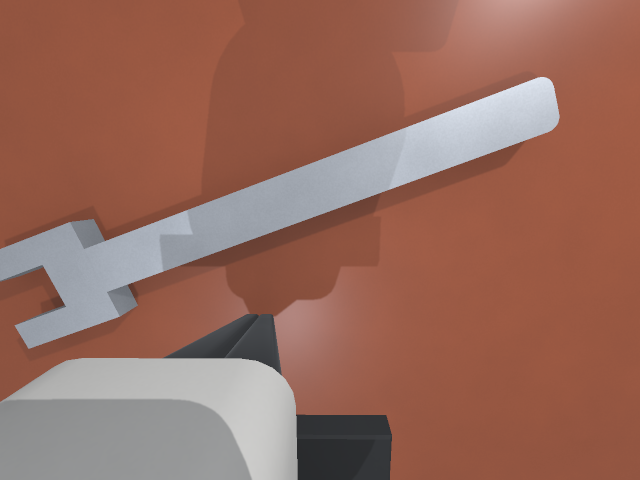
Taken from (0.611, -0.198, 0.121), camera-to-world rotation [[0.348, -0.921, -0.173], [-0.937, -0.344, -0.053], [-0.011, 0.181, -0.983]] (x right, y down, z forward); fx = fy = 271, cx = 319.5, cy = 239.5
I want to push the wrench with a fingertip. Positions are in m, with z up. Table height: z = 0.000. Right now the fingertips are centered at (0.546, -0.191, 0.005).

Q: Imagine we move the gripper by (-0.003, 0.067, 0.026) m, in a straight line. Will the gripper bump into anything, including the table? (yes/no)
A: no
